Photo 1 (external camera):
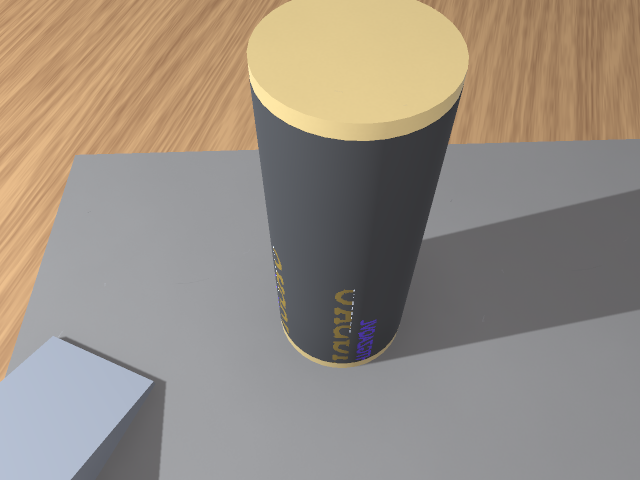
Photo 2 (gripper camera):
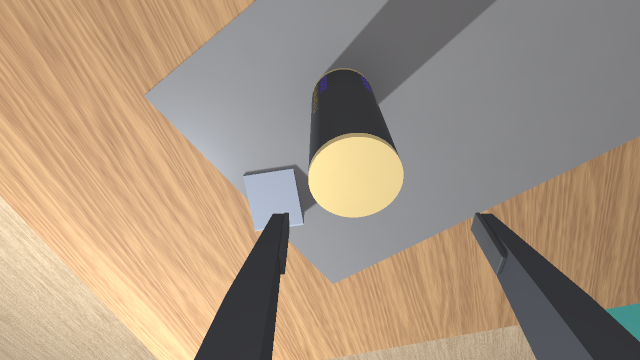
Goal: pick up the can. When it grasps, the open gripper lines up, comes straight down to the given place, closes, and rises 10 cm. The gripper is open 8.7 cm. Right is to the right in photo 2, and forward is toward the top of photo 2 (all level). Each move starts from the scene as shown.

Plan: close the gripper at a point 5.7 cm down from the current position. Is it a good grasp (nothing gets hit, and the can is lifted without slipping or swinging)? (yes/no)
yes

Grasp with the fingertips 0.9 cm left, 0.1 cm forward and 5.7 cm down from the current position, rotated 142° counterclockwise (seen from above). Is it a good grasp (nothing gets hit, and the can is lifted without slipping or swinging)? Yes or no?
Yes

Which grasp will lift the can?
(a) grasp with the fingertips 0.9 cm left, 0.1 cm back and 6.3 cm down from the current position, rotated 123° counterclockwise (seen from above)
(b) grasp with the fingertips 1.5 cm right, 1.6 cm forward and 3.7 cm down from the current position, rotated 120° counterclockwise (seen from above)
(a)

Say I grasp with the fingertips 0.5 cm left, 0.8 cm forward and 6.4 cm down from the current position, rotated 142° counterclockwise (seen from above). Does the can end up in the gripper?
Yes.

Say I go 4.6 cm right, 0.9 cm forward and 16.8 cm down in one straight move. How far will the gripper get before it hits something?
About 3.7 cm

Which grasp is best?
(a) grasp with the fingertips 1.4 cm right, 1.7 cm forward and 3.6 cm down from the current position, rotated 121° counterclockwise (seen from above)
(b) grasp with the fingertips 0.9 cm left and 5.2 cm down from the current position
(b)

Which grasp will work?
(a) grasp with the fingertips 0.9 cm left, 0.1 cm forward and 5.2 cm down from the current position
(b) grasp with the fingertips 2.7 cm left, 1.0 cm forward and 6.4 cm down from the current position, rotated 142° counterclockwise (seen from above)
(a)
